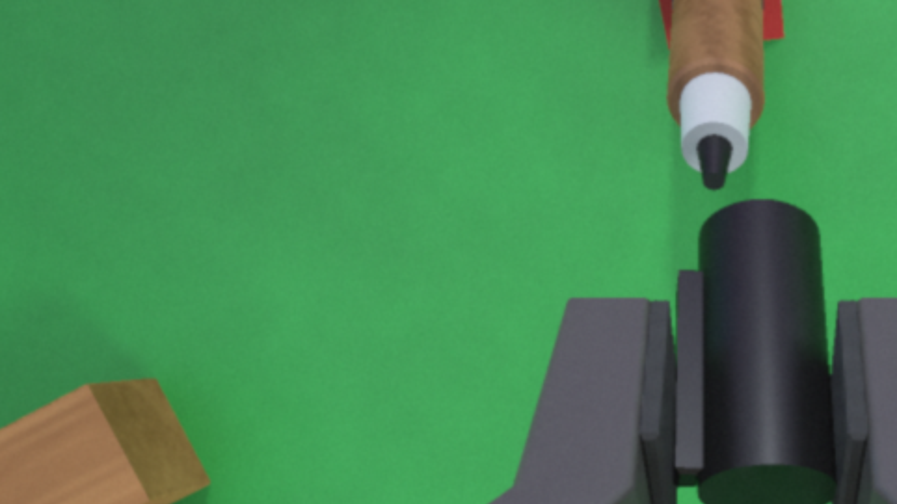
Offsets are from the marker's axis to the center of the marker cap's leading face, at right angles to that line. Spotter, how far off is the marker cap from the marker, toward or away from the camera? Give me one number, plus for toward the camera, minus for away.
+11 mm
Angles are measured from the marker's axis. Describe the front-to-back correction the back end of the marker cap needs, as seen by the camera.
Leaning toward the camera
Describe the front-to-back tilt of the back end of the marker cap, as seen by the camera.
Leaning away from the camera
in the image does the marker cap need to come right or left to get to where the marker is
left
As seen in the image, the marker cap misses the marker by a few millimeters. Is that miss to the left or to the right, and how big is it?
To the right, 6 mm
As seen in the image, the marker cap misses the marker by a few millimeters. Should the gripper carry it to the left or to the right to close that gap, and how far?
To the left, 6 mm
